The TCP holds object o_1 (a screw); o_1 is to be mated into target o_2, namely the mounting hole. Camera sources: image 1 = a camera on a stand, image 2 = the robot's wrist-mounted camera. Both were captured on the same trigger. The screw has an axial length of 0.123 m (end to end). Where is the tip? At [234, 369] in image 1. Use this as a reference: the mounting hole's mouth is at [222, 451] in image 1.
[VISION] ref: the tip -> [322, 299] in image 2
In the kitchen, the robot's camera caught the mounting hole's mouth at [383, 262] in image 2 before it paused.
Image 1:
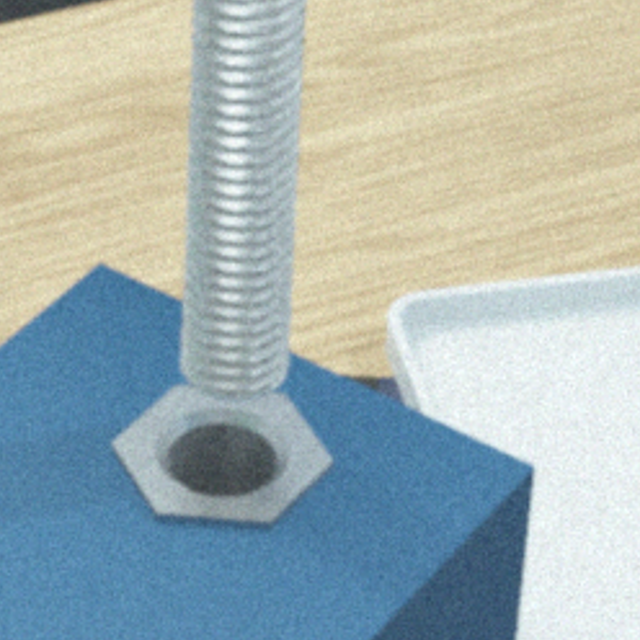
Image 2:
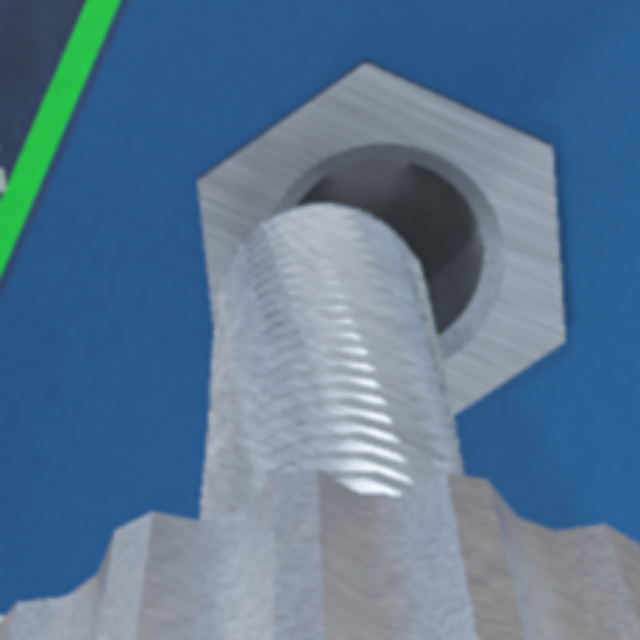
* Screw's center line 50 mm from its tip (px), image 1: [243, 150]
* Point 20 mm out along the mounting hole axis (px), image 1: [225, 368]
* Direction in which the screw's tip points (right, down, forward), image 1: [-0.02, 0.82, 0.58]
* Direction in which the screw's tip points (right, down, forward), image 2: [-0.01, -0.30, 0.95]
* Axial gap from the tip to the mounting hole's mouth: 14.7 mm
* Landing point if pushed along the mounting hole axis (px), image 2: [319, 255]
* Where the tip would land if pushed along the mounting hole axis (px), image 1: [232, 429]
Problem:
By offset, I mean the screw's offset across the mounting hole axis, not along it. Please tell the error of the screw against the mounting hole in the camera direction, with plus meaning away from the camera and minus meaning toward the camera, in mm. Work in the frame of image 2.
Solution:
-1.4 mm
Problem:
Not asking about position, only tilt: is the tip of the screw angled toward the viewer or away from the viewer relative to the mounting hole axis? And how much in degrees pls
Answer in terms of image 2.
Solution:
0.0 degrees
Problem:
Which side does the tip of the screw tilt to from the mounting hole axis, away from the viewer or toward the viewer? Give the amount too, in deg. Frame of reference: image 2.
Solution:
0.0 degrees
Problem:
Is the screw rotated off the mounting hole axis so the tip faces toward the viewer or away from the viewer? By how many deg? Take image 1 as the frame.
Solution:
0.0 degrees
